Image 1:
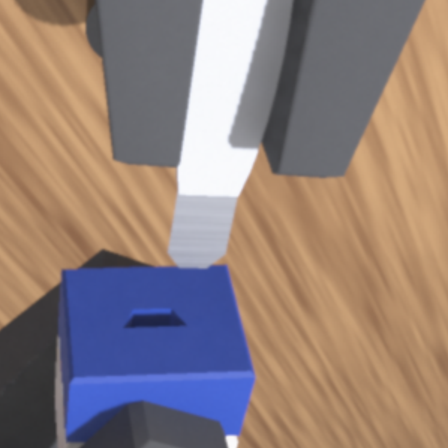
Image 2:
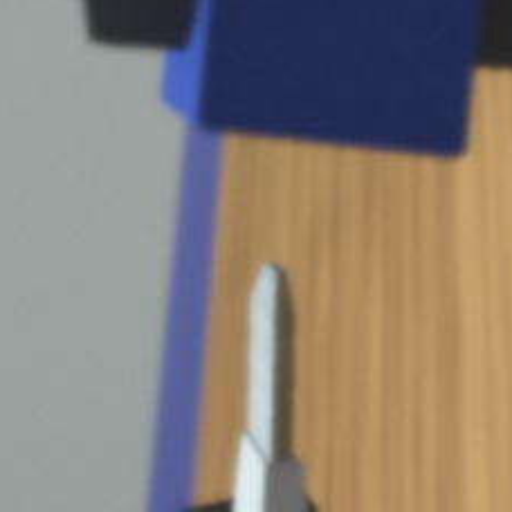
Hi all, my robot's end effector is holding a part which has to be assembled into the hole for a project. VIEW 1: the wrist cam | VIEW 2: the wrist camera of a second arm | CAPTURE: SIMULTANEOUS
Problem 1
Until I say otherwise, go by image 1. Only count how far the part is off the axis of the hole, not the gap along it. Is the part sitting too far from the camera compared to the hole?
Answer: Yes

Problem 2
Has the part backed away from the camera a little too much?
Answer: Yes

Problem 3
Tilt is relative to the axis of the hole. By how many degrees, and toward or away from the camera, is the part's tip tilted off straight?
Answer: 5 degrees, toward the camera.

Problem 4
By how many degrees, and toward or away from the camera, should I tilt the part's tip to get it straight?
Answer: 5 degrees, away from the camera.

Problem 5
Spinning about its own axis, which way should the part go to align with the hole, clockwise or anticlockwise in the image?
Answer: It should go anticlockwise.

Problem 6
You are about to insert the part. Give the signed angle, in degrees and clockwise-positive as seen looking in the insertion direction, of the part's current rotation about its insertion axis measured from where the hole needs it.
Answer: +3°

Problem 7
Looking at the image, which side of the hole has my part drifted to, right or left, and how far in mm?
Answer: Right, 2.6 mm

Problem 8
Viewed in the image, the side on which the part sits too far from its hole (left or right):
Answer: Right
